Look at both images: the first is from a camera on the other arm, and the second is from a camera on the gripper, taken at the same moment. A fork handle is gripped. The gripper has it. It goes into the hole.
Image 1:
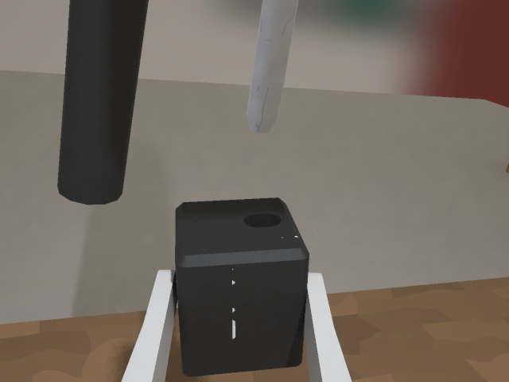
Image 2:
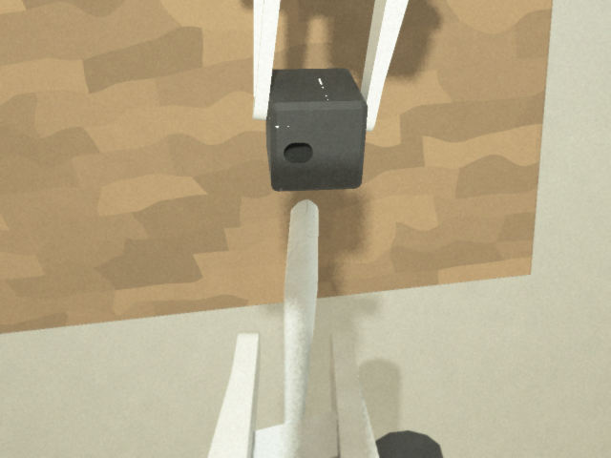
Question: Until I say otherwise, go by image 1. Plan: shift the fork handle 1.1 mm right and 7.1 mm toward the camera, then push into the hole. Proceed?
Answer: No. Tilt the fork handle's tail end 8 degrees left, pivoting on its leading end. Roll it 24 degrees clockwise, as seen from its tail end. Then make that move, and push it straight in.
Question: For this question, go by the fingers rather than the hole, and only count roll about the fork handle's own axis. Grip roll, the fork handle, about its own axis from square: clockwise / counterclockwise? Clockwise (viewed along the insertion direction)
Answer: counterclockwise
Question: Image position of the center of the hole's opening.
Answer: (262, 220)
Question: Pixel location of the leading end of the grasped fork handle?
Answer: (260, 130)
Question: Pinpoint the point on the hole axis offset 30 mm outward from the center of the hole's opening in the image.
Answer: (264, 112)
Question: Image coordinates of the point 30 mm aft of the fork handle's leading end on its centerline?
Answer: (278, 11)
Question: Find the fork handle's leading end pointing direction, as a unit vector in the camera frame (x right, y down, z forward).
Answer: [-0.14, 0.90, 0.41]
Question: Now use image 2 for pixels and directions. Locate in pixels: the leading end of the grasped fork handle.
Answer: (304, 205)
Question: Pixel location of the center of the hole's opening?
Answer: (298, 153)
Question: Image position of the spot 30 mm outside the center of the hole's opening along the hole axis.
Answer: (308, 196)
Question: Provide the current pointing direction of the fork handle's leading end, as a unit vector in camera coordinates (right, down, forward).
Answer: [0.03, -0.54, 0.84]
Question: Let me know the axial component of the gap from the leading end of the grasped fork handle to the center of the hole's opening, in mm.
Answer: 23.1 mm
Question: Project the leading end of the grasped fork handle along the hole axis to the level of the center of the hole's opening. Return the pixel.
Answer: (297, 171)
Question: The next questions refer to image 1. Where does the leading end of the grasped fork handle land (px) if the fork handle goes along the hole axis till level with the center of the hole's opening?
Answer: (258, 208)
